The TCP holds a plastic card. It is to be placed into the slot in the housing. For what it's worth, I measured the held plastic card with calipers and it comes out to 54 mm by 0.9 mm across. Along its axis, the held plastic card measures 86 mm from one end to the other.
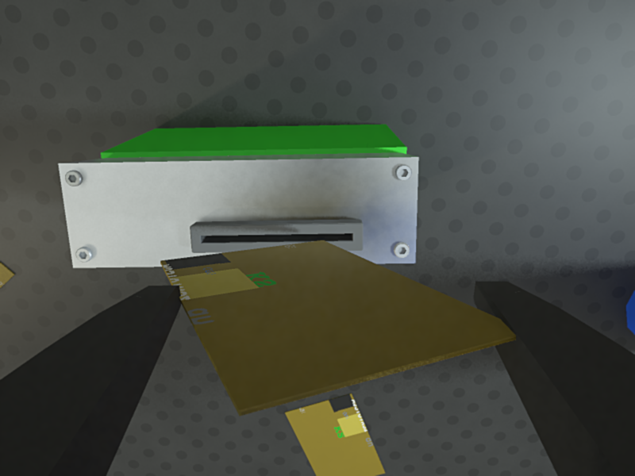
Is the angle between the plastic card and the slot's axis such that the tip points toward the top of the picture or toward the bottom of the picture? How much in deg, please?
Down, 1°

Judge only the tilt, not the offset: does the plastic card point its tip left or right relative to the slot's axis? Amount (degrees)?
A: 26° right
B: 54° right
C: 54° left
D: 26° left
D

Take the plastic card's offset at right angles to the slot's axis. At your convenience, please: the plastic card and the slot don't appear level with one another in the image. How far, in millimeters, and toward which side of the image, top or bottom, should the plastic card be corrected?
Toward the bottom, 0.7 mm

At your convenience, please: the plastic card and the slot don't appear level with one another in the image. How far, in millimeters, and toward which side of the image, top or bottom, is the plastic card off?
Toward the top, 0.7 mm

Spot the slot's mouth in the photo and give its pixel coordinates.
[276, 238]

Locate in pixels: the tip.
[247, 250]

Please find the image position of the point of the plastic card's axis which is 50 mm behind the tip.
[312, 298]

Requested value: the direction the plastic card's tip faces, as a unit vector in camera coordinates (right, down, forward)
[-0.43, -0.19, 0.88]

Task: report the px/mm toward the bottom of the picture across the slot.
2.7

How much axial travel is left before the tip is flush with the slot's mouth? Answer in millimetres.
Hard to tell when looking along the axis: about 11 to 29 mm. A side view would help.

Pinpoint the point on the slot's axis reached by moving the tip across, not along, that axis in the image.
[270, 252]

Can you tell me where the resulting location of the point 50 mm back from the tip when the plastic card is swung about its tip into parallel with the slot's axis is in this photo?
[210, 308]

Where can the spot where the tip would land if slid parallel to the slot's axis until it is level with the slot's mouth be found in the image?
[256, 236]
